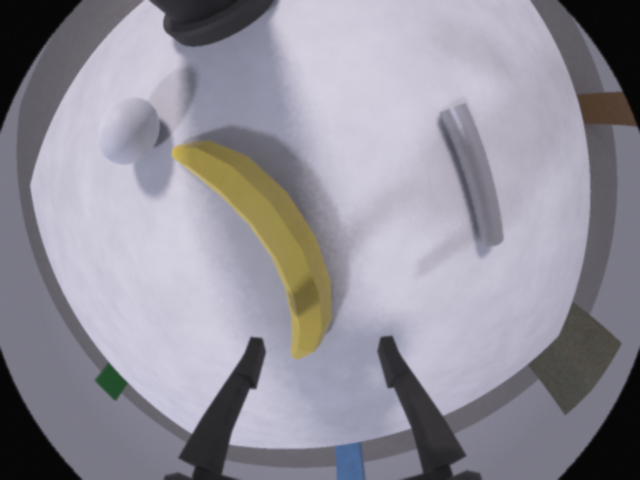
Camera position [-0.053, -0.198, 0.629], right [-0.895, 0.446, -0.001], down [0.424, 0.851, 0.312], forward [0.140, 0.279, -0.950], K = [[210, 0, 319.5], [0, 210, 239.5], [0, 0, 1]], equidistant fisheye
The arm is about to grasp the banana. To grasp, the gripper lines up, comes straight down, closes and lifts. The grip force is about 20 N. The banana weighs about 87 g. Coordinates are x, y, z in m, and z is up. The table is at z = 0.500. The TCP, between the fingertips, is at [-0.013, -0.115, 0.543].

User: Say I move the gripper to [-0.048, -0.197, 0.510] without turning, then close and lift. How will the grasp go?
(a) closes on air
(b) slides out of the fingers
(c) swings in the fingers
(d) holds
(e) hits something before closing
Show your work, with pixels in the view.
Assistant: Open fingertips: [254, 181] and [371, 179]
Their height above the table: 0.010 m
Way in: a finger hits the banana at [245, 195].
Answer: e
